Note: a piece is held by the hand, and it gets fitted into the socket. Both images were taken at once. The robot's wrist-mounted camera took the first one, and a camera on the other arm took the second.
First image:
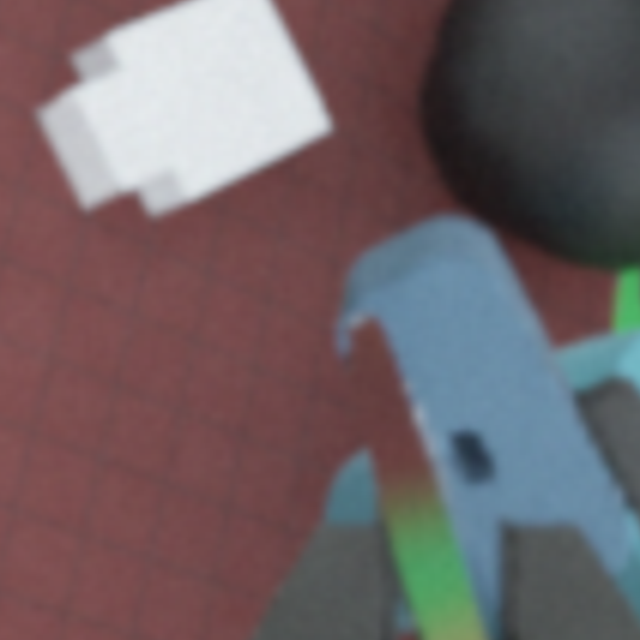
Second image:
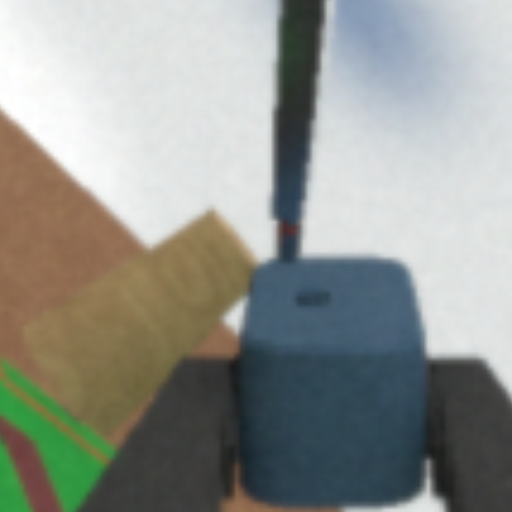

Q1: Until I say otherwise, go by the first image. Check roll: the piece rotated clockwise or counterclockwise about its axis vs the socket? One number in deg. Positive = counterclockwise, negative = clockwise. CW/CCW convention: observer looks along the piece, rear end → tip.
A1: -6

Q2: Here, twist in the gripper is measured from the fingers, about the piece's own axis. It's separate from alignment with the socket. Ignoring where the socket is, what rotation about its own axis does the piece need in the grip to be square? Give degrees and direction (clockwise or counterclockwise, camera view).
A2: 21° clockwise

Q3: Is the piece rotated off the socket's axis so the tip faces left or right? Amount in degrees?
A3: left, 9°

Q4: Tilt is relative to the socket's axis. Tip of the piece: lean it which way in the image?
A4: Right

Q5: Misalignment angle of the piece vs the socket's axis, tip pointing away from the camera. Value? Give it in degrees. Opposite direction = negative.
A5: -6

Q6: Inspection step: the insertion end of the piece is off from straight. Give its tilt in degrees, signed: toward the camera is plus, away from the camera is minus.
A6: 6°

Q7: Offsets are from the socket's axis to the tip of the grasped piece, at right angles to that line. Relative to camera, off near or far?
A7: Near
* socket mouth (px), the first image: x=470, y=457
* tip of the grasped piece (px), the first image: x=371, y=335
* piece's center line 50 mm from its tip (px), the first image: x=445, y=579
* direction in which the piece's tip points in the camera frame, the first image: [-0.17, -0.29, 0.94]
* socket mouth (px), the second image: x=310, y=297
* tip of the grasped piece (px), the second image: x=287, y=253
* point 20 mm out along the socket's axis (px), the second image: x=310, y=112
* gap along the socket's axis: 1 mm
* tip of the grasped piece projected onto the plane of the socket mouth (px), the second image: x=287, y=262
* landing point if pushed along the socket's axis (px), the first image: x=371, y=332

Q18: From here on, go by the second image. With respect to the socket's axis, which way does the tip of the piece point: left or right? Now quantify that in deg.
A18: left, 5°

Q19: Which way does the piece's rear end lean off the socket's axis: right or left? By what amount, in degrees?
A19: right, 5°

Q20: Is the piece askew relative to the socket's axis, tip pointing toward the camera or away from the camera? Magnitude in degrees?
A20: away, 10°

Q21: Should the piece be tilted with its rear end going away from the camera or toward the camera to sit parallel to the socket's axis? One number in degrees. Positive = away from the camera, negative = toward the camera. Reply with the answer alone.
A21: 10
